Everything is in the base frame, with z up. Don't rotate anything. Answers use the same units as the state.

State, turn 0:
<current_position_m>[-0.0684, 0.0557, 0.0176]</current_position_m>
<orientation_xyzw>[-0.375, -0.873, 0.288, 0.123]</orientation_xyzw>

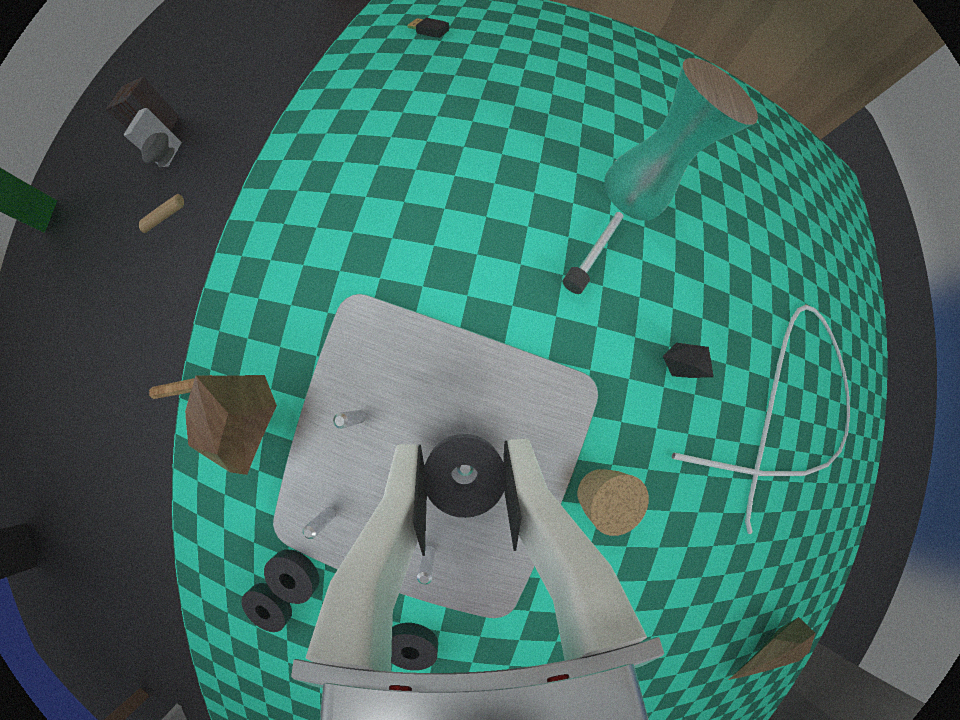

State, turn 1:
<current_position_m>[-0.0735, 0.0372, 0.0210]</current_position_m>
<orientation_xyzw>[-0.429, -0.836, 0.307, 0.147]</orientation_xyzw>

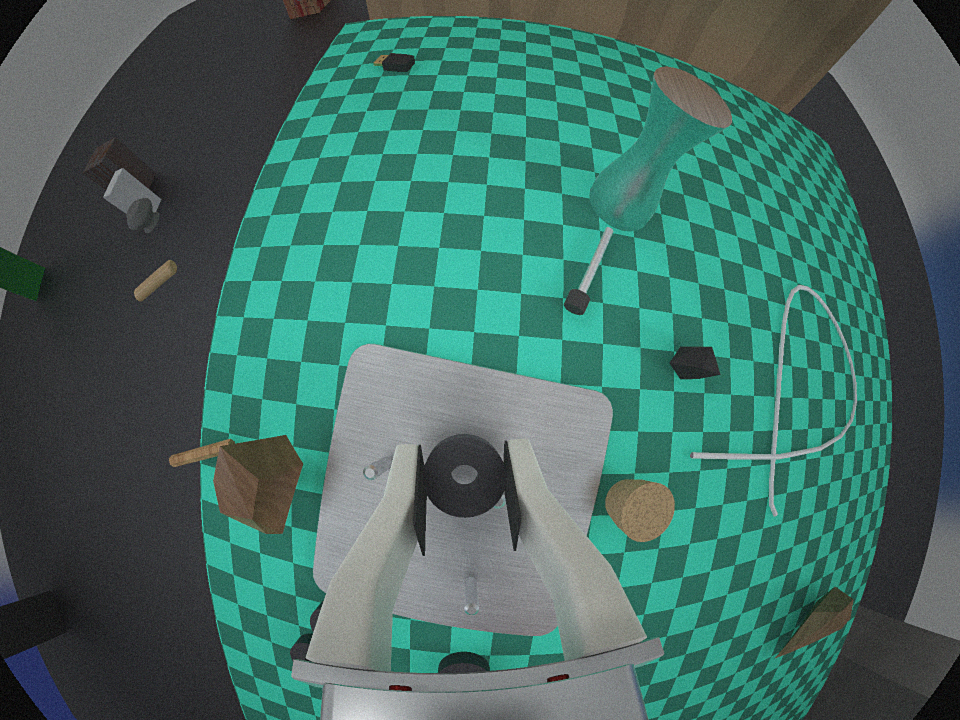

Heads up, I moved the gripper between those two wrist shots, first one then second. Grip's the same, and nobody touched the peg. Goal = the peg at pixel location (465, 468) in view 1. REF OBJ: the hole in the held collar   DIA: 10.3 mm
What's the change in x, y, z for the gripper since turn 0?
[-0.0051, -0.0185, 0.0034]
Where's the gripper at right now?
[-0.0735, 0.0372, 0.0210]
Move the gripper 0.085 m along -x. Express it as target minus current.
[-0.0850, 0.0000, 0.0000]
